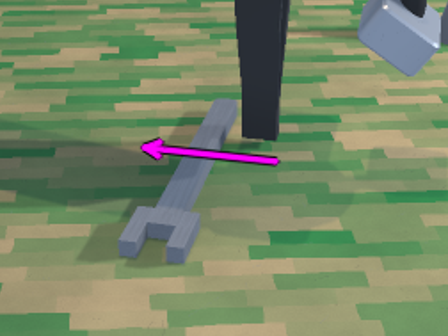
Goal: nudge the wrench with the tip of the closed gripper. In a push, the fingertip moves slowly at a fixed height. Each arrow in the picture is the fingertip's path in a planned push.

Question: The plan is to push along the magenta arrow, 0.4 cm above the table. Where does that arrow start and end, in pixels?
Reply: From [275, 161] to [145, 147]

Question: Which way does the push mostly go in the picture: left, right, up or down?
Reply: left

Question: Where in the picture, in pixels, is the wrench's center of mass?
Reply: [190, 175]

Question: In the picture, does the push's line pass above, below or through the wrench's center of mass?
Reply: Above it

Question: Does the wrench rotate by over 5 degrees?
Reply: Yes.
